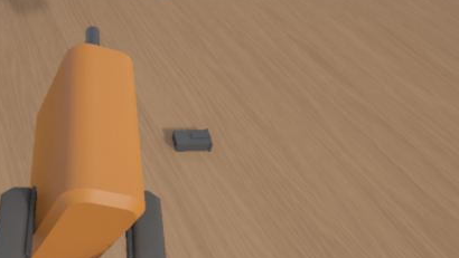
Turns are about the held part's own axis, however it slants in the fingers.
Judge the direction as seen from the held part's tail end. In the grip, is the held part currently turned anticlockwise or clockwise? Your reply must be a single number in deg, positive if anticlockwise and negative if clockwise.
-19

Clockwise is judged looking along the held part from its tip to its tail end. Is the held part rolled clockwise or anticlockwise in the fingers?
Anticlockwise
